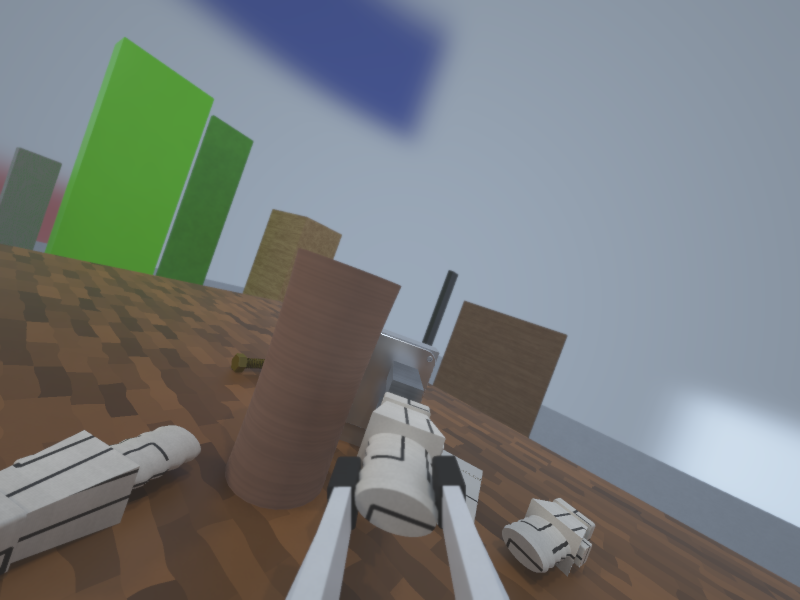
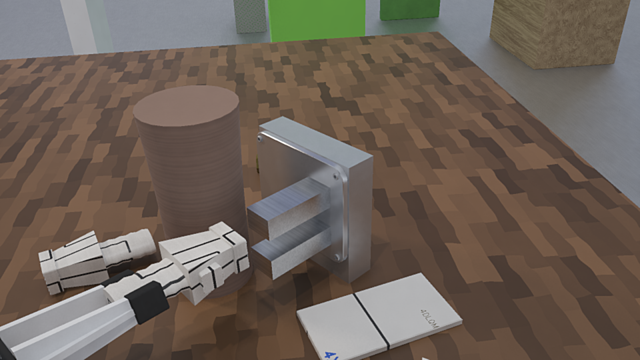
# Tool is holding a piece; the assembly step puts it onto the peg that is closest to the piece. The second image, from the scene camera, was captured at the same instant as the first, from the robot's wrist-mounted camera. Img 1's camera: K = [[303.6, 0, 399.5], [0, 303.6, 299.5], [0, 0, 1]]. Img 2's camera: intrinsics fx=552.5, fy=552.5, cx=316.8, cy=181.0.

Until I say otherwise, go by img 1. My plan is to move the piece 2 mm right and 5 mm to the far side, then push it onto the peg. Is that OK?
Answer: No. That move goes the wrong way. Swing the piece's rear end 2° right, pivoting on its leading end. Shift the piece 2 mm right and 5 mm to the near side. Then push it straight on.
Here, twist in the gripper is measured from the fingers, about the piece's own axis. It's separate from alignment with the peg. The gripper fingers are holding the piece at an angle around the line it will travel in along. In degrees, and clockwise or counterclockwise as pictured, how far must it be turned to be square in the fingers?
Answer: 20 degrees, counterclockwise
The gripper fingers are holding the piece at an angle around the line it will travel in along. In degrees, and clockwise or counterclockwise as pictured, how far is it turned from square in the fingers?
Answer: 20 degrees, clockwise
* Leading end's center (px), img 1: (401, 416)
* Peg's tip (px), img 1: (404, 396)
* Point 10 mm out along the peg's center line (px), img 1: (404, 402)
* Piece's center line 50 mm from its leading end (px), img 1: (398, 469)
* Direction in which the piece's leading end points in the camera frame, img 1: [0.03, -0.01, 1.00]
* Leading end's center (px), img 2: (235, 244)
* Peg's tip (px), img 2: (257, 224)
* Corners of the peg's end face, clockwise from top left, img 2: (246, 207), (267, 220), (269, 241), (248, 227)
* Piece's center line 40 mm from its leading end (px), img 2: (172, 275)
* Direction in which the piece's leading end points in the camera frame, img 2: [0.76, -0.36, 0.55]
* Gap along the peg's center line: 17 mm
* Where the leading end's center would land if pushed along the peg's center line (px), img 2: (258, 231)
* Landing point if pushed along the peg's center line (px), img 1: (401, 404)
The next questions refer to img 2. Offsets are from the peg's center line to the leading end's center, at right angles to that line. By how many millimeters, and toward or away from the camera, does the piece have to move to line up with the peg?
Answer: 3 mm toward the camera.
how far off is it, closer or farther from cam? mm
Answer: farther, 3 mm
